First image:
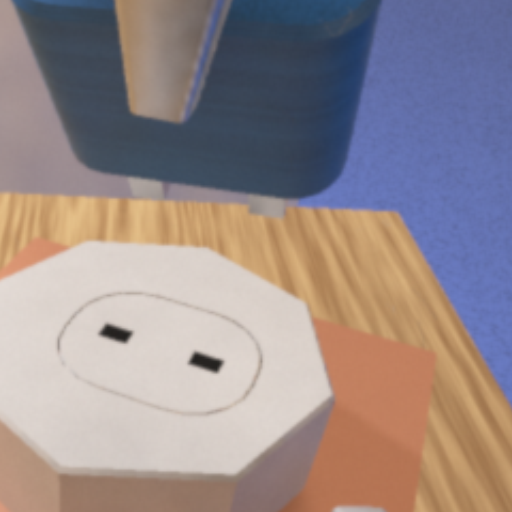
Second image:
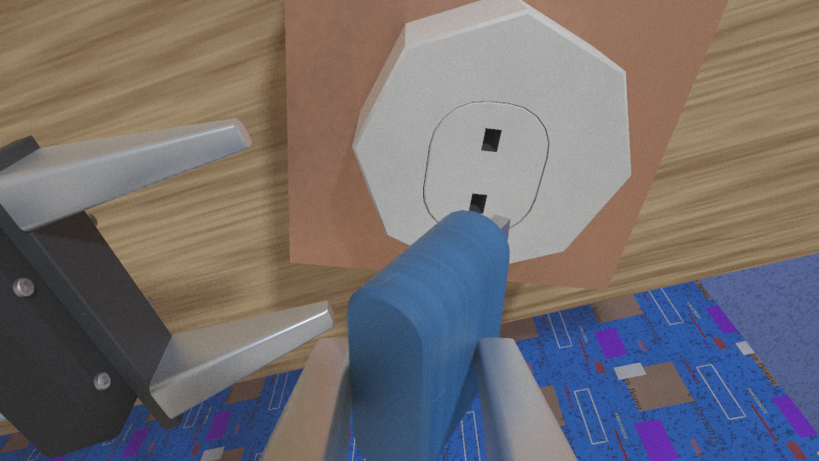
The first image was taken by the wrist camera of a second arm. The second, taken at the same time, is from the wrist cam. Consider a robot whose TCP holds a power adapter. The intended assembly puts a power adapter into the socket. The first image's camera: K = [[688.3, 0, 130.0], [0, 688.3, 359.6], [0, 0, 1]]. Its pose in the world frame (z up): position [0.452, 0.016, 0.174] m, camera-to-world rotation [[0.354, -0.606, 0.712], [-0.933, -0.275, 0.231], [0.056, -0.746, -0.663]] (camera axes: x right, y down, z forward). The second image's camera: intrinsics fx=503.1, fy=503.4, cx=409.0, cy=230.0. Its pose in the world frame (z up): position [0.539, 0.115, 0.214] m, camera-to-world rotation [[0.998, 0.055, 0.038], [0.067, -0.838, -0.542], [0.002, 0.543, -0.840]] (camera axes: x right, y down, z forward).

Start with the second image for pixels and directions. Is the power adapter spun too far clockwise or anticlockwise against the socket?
anticlockwise
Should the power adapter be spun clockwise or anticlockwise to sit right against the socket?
clockwise
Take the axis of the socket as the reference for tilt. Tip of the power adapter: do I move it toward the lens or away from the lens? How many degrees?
Toward the lens, 14°
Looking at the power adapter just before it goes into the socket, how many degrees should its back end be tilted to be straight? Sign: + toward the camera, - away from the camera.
-14°
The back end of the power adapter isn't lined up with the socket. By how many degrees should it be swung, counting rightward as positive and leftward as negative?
+29°
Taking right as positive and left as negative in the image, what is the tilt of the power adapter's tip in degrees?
29°
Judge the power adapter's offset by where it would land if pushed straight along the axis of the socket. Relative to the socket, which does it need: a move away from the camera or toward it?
toward
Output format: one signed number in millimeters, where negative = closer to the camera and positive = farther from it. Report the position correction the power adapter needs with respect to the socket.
-5.7
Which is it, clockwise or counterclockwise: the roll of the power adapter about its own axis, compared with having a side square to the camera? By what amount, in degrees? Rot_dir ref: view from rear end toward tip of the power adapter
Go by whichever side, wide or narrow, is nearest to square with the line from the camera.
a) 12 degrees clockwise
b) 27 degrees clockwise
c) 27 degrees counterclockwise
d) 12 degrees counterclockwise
c
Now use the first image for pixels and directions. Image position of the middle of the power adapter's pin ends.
(209, 199)
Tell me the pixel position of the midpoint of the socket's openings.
(160, 347)
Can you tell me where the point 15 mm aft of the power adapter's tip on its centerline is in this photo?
(203, 150)
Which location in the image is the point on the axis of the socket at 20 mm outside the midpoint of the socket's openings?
(168, 274)
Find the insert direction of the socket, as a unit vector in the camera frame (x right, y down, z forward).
[-0.06, 0.75, 0.66]
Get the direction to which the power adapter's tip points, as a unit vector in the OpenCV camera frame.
[0.16, 0.32, 0.93]
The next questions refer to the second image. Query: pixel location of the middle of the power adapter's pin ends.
(497, 265)
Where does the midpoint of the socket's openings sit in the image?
(484, 173)
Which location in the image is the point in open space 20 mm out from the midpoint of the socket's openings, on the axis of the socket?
(493, 205)
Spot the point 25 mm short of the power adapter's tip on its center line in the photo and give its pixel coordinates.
(451, 319)
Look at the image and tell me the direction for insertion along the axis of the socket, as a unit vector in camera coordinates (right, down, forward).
[0.00, -0.54, 0.84]
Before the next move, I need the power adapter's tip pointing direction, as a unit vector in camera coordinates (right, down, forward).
[0.52, -0.41, 0.75]
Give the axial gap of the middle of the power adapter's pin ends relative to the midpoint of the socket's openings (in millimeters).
39.2
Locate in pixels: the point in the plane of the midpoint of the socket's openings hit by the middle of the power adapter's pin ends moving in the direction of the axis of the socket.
(479, 191)
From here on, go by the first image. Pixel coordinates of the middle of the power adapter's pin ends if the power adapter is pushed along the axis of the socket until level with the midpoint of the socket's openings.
(185, 357)
